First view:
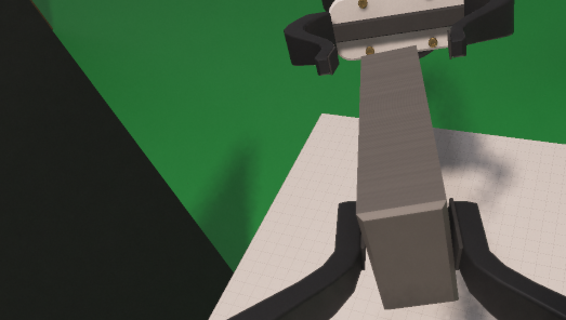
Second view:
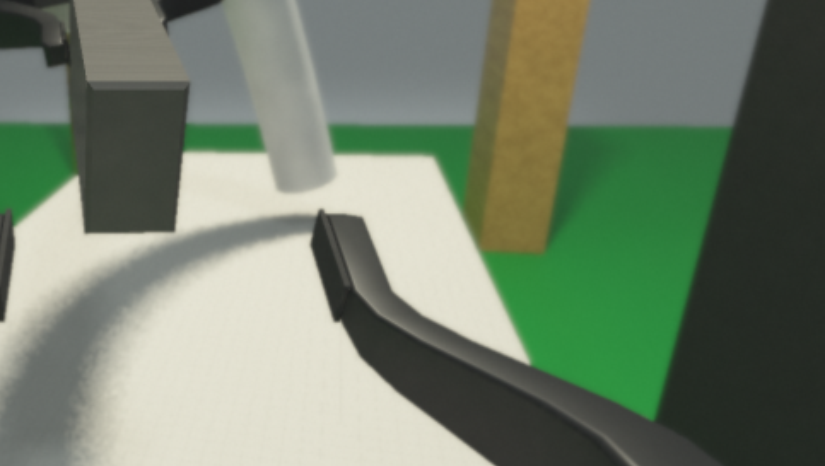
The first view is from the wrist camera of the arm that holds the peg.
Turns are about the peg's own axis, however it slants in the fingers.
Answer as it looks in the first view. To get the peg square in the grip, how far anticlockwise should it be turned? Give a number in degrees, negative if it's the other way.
-12
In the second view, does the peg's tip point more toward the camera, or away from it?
toward
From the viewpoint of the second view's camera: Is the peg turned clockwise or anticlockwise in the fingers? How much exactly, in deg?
12° clockwise
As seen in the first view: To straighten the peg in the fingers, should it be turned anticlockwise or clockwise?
clockwise
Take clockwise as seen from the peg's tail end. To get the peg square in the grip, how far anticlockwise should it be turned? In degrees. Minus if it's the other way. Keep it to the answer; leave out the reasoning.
-12
